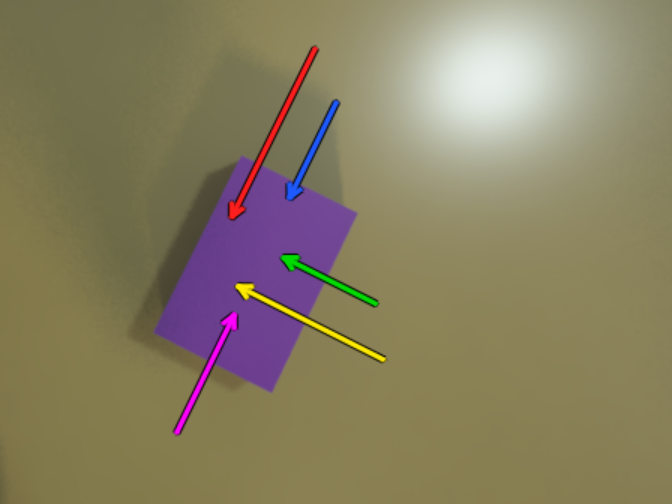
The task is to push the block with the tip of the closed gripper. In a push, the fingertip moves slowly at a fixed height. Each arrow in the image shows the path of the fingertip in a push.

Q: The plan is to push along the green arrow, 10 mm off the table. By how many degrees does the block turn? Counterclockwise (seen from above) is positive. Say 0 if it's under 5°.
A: 11
